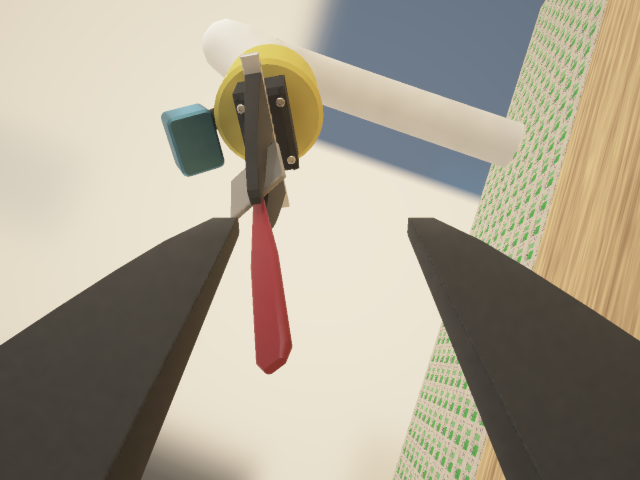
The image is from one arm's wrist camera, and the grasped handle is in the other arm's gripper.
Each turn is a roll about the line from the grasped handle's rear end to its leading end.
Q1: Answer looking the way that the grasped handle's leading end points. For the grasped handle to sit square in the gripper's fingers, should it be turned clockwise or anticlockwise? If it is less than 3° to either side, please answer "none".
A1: Anticlockwise
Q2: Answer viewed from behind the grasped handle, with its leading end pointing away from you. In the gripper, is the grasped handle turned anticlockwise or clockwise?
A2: Clockwise
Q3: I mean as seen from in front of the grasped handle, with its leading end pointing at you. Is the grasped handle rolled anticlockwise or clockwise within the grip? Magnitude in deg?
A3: 32° anticlockwise
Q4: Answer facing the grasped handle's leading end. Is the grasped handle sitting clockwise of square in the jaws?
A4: No
